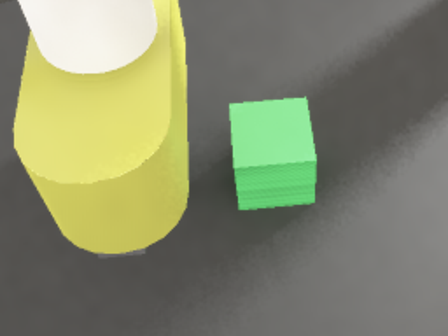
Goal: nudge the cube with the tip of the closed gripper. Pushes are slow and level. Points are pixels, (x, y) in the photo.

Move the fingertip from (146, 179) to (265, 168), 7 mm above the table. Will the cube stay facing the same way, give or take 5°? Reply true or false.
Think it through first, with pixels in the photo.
In the photo, it goes mostly right.
The center of mass is at (272, 154). Projected to the push's height, it's at (273, 167).
The push's line passes through the center of mass.
Pushing right, through the center of mass, slides it with almost no turn.
Answer: true
